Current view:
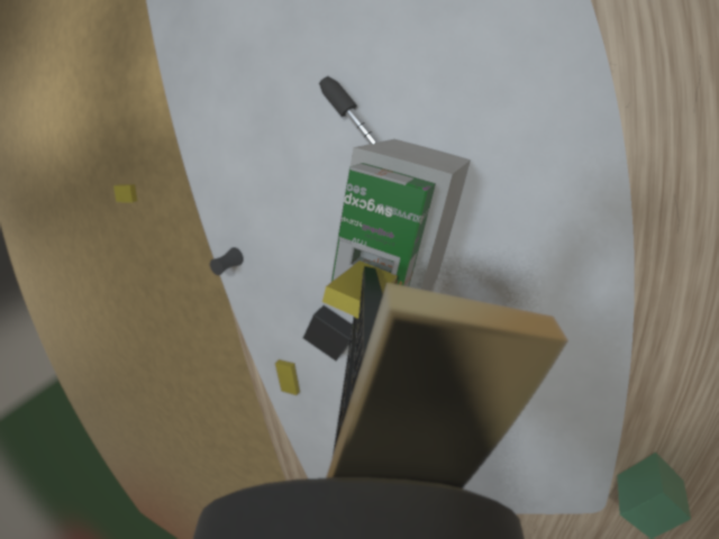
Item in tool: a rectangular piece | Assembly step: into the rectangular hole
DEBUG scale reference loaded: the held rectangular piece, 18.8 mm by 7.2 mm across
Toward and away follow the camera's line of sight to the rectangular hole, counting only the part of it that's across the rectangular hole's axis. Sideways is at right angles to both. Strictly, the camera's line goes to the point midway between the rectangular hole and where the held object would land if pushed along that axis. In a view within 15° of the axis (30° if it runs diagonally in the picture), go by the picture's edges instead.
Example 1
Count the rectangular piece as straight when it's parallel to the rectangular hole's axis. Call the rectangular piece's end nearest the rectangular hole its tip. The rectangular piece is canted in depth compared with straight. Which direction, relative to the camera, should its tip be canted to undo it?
Toward the camera

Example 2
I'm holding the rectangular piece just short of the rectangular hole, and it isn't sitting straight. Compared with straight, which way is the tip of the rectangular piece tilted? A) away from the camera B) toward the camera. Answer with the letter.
A

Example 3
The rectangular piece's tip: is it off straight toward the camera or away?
Away, by 5°.

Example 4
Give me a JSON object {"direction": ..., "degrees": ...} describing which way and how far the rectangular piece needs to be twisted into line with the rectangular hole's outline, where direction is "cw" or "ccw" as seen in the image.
{"direction": "ccw", "degrees": 3}

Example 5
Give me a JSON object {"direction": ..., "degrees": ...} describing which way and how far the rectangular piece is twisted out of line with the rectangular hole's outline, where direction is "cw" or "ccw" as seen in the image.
{"direction": "cw", "degrees": 3}

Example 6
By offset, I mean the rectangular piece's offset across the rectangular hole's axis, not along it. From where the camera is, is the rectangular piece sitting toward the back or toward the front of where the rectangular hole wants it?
front

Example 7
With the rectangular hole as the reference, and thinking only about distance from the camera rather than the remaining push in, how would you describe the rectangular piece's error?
Closer to the camera than the target

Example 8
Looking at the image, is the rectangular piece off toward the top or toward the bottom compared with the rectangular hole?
It's off toward the bottom of the image.
